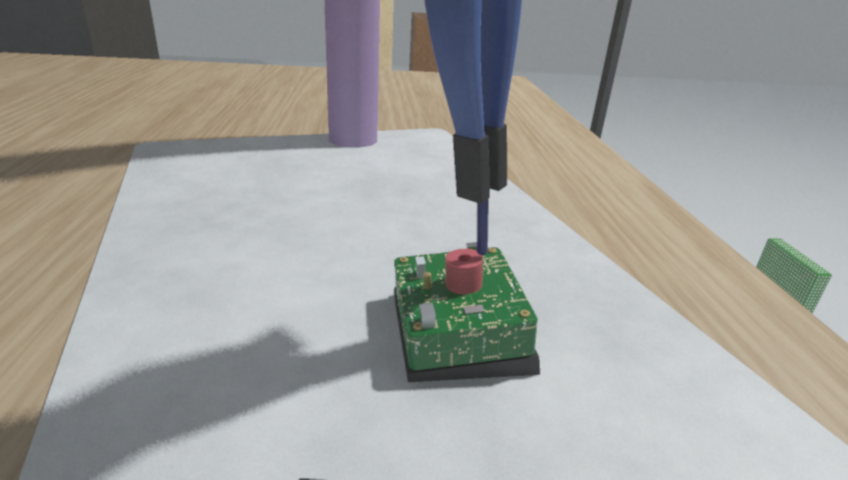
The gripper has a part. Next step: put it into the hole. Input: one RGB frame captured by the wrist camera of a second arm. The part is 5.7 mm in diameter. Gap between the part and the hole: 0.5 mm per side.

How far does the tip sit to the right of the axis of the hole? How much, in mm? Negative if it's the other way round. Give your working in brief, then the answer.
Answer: Tip at (482, 254), hole at (464, 257)
Gap along the axis ≈ 1.6 mm
Pushed straight in, it lands at (482, 257)
Its miss has a component of 18.1 px to the right
Scale that way ≈ 2.05 px/mm
Offset = 18.1 / 2.05 = 8.8 mm
So: 8.8

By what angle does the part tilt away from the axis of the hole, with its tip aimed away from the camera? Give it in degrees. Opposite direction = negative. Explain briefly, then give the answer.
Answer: Tip at (482, 254)
20 mm back along its center line: (482, 217)
If it were straight, that would be at (482, 218)
The difference has a component of 1.3 px further from the camera
At about 0.96 px/mm, that's 1.3 / 0.96 = 1.4 mm
Its tail end leans asin(1.4 / 20) = 4° that way, so its tip points nearer to the camera
So: -4

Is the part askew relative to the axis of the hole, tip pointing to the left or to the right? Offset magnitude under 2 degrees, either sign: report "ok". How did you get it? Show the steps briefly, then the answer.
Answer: Tip at (482, 254)
20 mm back along its center line: (482, 217)
If it were straight, that would be at (482, 218)
The difference has a component of 0.3 px to the left
At about 2.14 px/mm, that's 0.3 / 2.14 = 0.1 mm
Its tail end leans asin(0.1 / 20) = 0° that way
So: ok
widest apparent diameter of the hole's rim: 14 px
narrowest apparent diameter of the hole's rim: 7 px
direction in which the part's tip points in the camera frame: [0.04, 0.90, 0.43]
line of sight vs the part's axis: 63 degrees
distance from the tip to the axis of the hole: 8.8 mm
